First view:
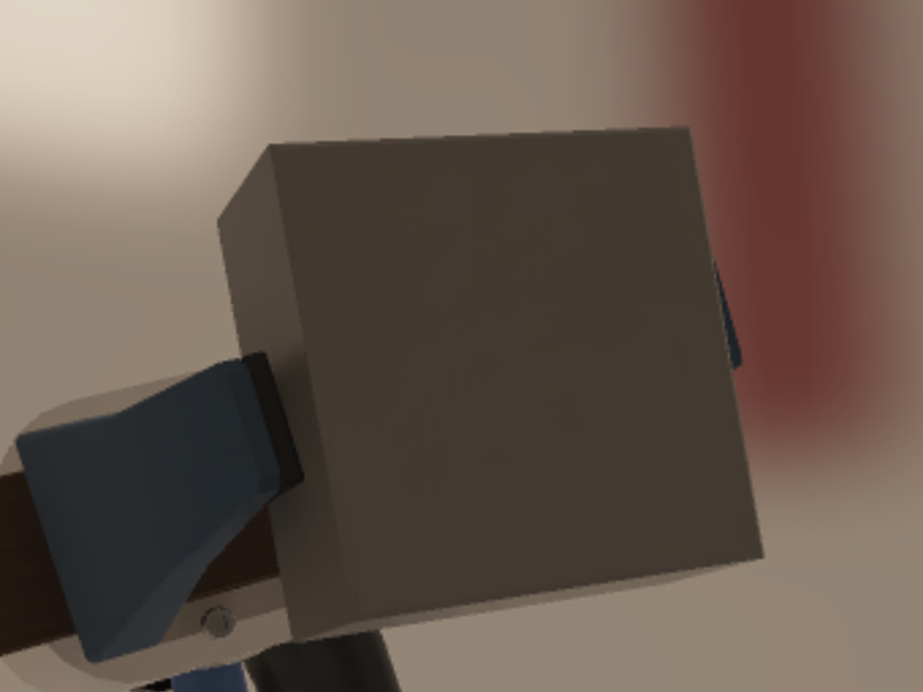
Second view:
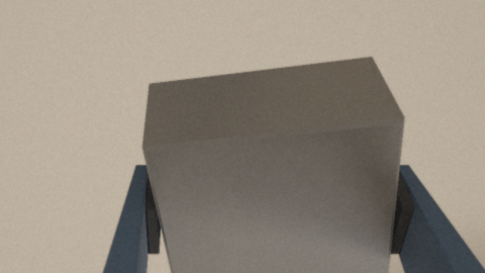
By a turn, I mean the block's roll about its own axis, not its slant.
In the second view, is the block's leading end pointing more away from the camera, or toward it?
Away

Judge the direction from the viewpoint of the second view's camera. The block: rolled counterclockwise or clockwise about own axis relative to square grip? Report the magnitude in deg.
8 degrees counterclockwise

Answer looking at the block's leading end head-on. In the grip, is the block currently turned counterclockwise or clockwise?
Clockwise

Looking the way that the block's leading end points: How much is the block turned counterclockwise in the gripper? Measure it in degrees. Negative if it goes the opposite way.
8

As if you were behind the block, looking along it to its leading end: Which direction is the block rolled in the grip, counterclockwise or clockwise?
Counterclockwise
